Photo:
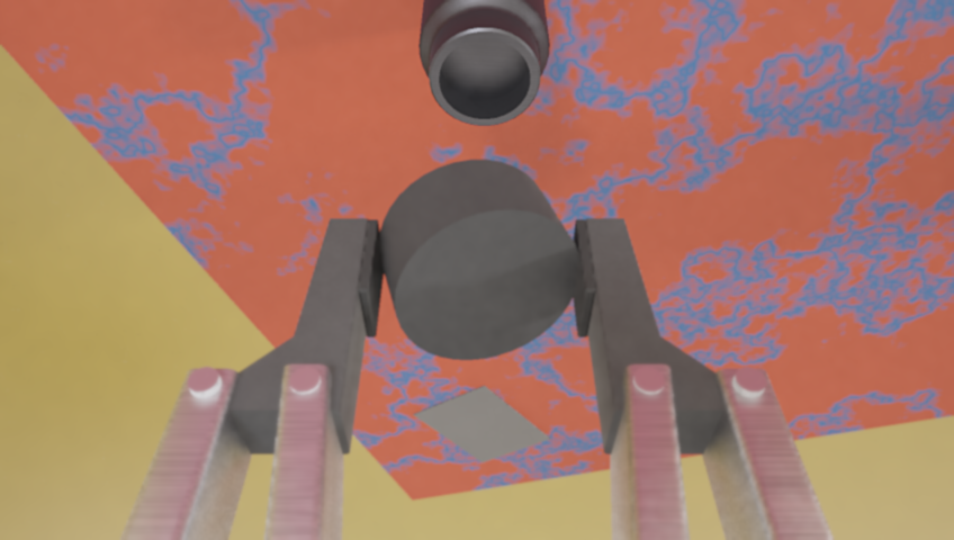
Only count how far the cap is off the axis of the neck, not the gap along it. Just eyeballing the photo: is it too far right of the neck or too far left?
It's too far left.
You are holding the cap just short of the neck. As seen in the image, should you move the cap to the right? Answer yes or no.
Yes
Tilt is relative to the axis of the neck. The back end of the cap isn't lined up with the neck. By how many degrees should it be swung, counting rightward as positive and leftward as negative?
-15°
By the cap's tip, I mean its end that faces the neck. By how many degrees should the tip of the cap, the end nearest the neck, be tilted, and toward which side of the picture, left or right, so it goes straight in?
15° to the right
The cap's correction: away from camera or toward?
Away from the camera.
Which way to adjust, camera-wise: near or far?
Far.
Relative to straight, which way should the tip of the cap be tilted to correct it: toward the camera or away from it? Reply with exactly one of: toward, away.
toward
